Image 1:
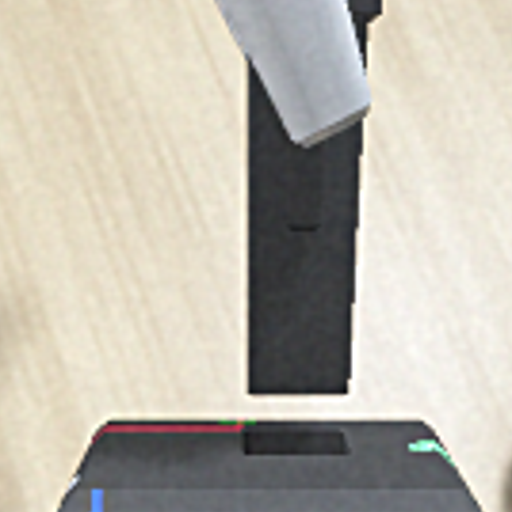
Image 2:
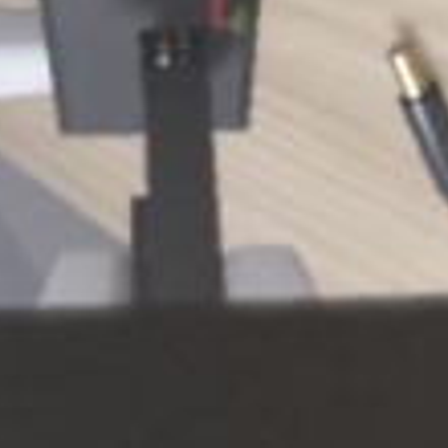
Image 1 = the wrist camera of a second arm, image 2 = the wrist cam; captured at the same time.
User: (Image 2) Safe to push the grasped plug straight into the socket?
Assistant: Yes. It's lined up and straight, so guide it straight in.
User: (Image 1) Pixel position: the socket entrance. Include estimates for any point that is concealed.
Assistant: [295, 442]
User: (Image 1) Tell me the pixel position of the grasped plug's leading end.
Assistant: [296, 387]
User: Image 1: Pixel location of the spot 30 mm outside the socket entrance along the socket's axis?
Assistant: [304, 40]
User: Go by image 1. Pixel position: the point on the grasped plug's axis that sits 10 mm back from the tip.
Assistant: [299, 262]
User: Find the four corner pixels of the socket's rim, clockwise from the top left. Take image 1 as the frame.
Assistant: [243, 430], [343, 430], [351, 455], [242, 455]
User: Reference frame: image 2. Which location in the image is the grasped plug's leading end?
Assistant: [176, 94]
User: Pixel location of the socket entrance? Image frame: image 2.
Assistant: [174, 59]
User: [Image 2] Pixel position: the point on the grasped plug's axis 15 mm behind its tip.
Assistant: [182, 218]
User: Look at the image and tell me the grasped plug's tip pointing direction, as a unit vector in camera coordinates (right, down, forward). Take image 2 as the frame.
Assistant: [-0.03, -0.84, 0.54]
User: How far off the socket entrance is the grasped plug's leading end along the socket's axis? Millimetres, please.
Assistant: 4.8 mm
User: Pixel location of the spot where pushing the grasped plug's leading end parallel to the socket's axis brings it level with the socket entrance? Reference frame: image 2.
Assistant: [174, 59]
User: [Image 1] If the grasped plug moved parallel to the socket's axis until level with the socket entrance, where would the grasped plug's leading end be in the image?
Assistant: [295, 442]
